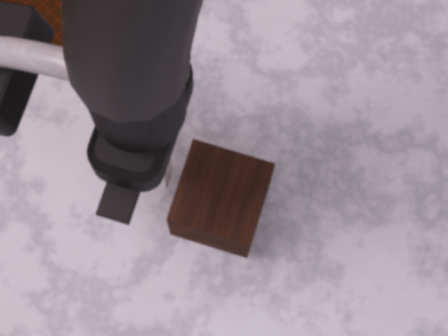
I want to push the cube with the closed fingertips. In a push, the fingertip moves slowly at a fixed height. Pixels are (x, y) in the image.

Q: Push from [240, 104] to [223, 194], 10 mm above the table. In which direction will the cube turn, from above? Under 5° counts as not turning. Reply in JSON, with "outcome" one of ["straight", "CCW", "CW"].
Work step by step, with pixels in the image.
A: In the image, it goes mostly down.
The center of mass is at [220, 200]. Projected to the push's height, it's at [220, 205].
The push's line passes through the center of mass.
Pushing down, through the center of mass, slides it with almost no turn.
Answer: {"outcome": "straight"}
